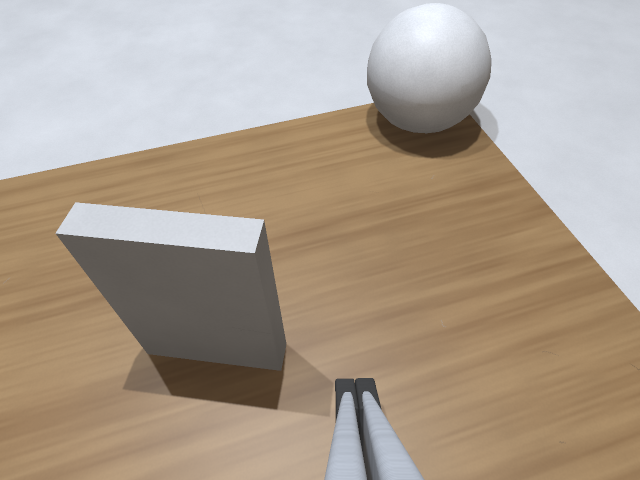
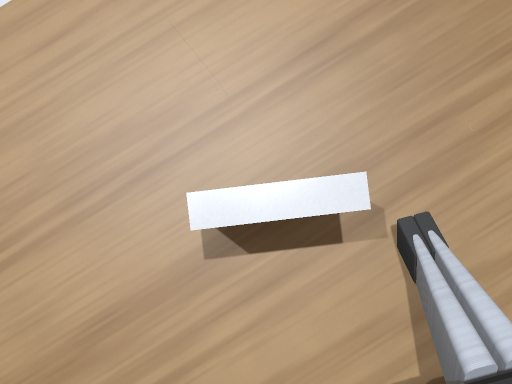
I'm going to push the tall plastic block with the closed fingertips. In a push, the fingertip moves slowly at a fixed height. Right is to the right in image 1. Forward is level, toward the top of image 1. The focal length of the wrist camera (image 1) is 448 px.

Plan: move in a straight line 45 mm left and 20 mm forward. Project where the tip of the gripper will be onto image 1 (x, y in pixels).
[240, 354]

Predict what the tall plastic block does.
It slides, and turns counterclockwise by about 15° (seen from above).

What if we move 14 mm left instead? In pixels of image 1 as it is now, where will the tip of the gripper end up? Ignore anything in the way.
[317, 403]

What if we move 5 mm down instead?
[354, 407]
